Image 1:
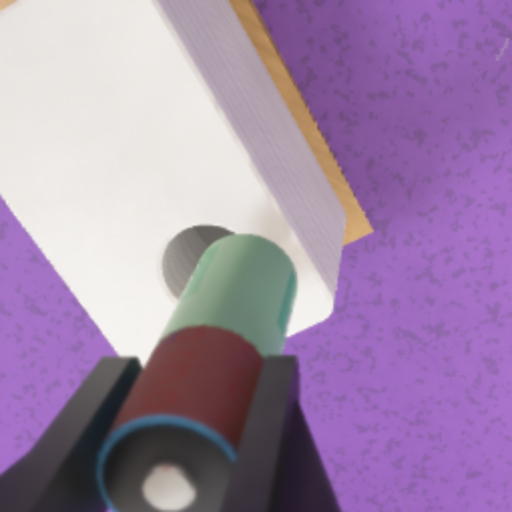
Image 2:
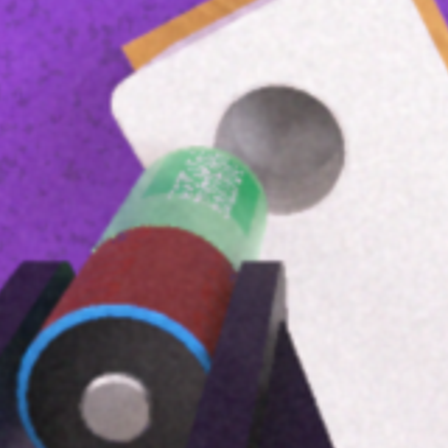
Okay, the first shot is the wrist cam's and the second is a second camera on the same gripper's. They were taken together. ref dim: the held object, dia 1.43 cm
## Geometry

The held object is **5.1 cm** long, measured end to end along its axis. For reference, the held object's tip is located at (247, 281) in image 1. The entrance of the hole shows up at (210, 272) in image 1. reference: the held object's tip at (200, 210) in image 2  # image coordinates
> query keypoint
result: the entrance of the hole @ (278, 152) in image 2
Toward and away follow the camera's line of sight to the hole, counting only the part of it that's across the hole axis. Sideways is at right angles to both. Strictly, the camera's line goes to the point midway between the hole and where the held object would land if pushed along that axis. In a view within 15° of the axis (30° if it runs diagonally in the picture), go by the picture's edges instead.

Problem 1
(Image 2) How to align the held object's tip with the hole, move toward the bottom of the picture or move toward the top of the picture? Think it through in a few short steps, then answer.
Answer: Tip at (200, 210), hole at (278, 152)
Gap along the axis ≈ 11.8 mm
Pushed straight in, it lands at (212, 187)
Its miss has a component of 34.7 px toward the bottom of the picture
Scale that way ≈ 8.6 px/mm
Offset = 34.7 / 8.6 = 4.0 mm
=> Up
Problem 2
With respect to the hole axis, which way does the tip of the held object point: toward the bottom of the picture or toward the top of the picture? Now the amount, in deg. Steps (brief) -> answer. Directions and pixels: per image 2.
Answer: Tip at (200, 210)
50 mm back along its center line: (119, 403)
If it were straight, that would be at (116, 375)
The difference has a component of 28.4 px toward the bottom of the picture
At about 13.53 px/mm, that's 28.4 / 13.53 = 2.1 mm
Its tail end leans asin(2.1 / 50) = 2° that way, so its tip points toward the top of the picture
=> 2° up
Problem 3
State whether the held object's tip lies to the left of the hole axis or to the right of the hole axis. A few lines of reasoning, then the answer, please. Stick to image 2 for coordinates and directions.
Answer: Tip at (200, 210), hole at (278, 152)
Gap along the axis ≈ 11.8 mm
Pushed straight in, it lands at (212, 187)
Its miss has a component of 67.7 px to the left
Scale that way ≈ 8.76 px/mm
Offset = 67.7 / 8.76 = 7.7 mm
=> Left
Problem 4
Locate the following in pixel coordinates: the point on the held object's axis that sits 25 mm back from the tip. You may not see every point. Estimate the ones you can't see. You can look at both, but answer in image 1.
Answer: (216, 362)
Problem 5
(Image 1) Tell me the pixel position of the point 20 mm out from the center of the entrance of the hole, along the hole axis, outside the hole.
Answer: (184, 333)
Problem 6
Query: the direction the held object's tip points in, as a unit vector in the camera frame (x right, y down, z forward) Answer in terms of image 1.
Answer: [0.00, -0.48, 0.88]
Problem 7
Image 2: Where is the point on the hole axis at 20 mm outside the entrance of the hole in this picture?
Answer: (267, 189)
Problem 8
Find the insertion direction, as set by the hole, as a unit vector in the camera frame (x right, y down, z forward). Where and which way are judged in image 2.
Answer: [-0.05, -0.30, 0.95]
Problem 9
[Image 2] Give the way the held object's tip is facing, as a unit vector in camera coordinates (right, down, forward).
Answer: [-0.05, -0.34, 0.94]
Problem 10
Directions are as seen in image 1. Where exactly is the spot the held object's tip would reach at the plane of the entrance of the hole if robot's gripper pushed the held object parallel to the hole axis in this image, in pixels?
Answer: (259, 248)
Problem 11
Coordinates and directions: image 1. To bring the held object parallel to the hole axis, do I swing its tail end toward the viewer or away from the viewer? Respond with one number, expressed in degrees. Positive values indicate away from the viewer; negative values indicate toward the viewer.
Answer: +2
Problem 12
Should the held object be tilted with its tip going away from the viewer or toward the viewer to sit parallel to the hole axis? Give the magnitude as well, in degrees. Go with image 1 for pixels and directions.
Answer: 2° toward
